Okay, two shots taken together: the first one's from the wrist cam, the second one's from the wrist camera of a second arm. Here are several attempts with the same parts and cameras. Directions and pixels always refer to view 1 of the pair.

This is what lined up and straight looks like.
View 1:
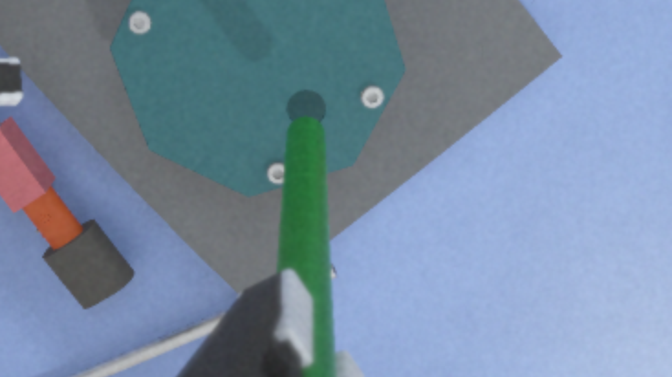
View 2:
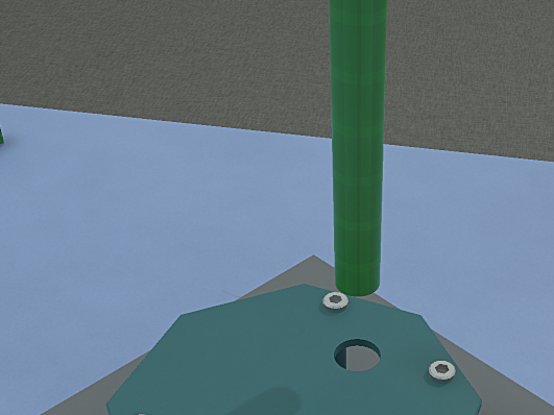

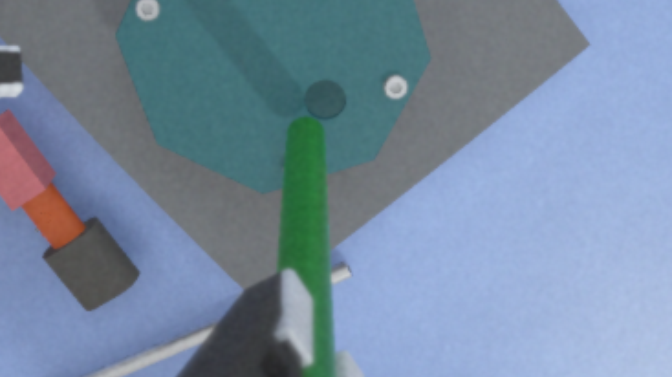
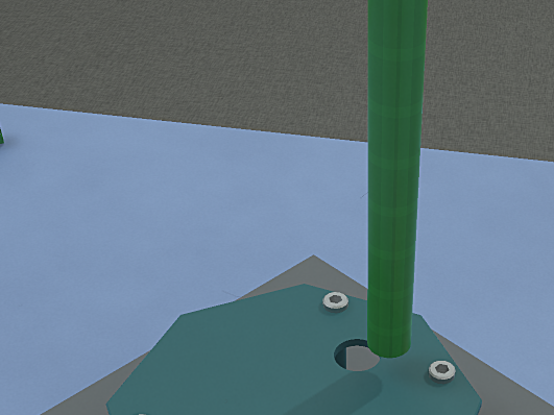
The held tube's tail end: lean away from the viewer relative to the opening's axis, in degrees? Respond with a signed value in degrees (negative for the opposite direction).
-1
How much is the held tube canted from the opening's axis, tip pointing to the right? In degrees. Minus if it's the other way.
0
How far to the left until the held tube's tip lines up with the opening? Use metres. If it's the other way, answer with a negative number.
-0.0052
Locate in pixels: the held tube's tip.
[305, 134]
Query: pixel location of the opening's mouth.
[325, 99]

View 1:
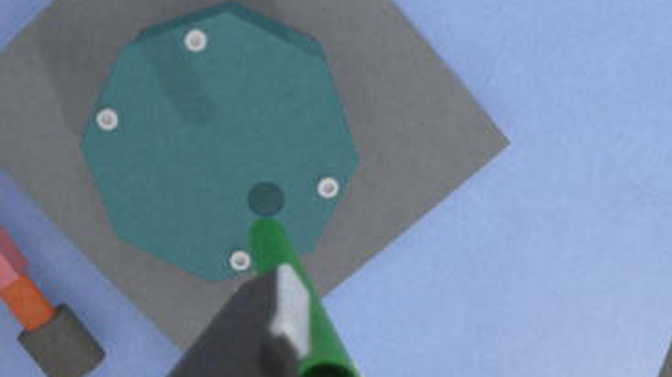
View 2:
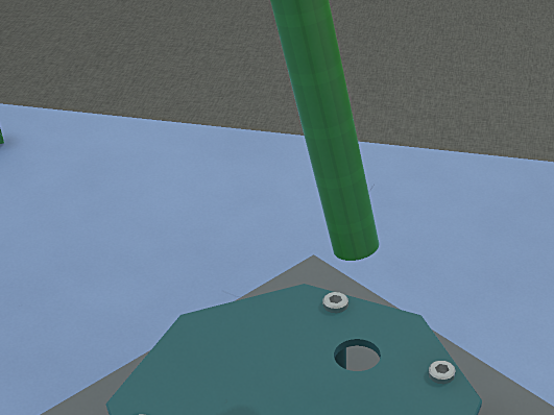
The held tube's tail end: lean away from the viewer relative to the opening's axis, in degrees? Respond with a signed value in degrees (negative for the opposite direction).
-11
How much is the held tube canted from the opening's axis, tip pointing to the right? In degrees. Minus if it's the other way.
-4
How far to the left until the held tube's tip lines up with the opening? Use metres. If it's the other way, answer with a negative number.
0.0005
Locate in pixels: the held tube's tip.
[266, 236]
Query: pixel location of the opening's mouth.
[265, 199]

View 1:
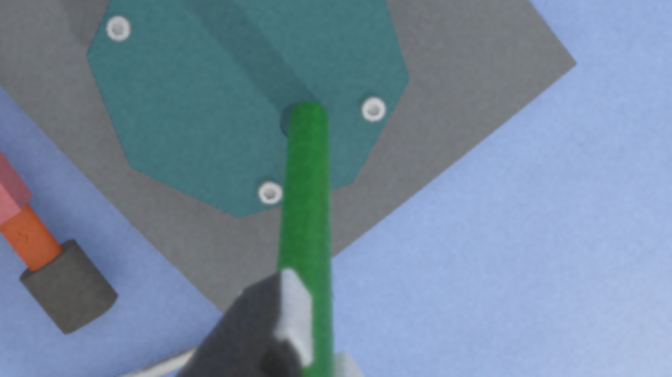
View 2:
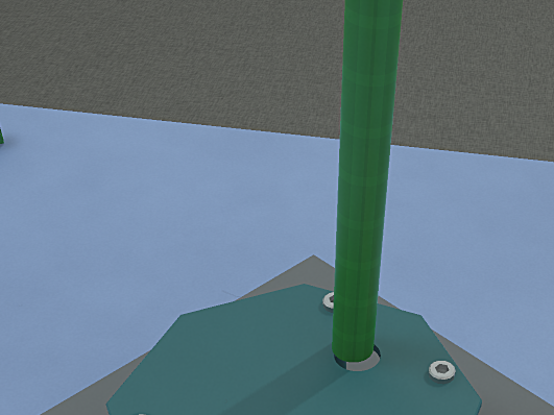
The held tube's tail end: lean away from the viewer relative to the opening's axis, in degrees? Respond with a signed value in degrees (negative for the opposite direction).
3
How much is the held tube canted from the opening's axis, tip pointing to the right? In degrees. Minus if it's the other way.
1
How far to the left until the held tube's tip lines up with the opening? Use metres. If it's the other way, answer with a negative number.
0.0020
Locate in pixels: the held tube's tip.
[309, 119]
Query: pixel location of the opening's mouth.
[301, 122]

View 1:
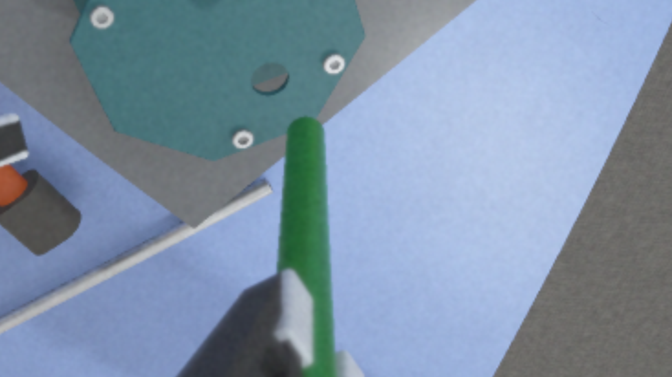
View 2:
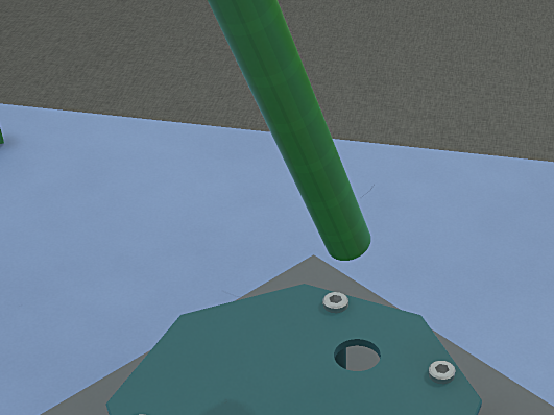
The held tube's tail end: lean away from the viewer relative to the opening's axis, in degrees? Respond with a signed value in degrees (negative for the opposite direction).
-20
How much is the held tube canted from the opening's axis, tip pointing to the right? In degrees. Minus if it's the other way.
8
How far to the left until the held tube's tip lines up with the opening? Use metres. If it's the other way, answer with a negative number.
0.0035
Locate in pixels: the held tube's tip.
[305, 134]
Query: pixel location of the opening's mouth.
[270, 79]
